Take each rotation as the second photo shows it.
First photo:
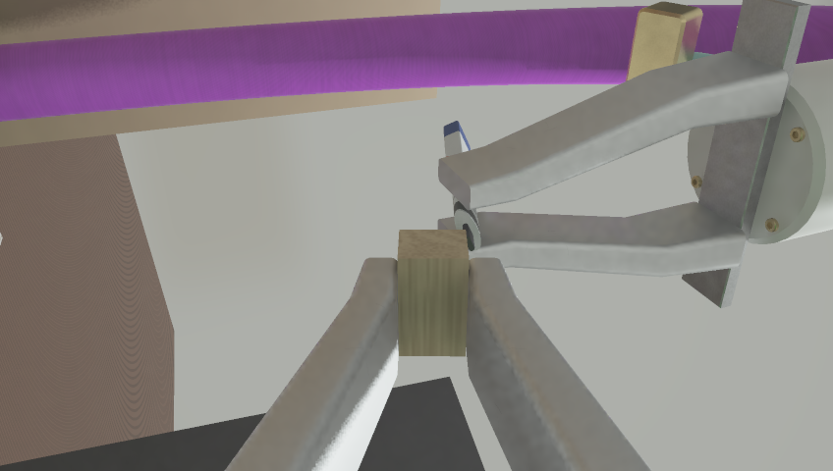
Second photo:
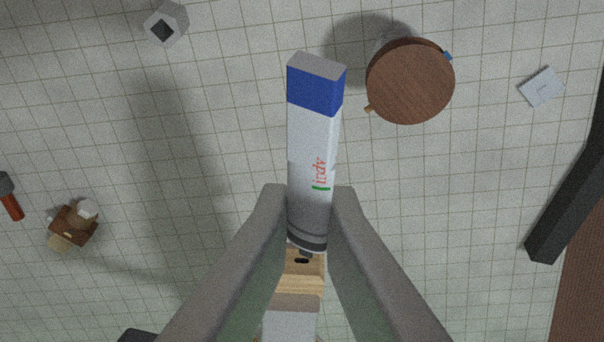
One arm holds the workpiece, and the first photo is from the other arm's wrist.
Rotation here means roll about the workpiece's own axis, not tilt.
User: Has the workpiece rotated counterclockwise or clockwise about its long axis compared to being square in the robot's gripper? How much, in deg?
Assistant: clockwise, 25°

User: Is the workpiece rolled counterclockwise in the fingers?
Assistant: no
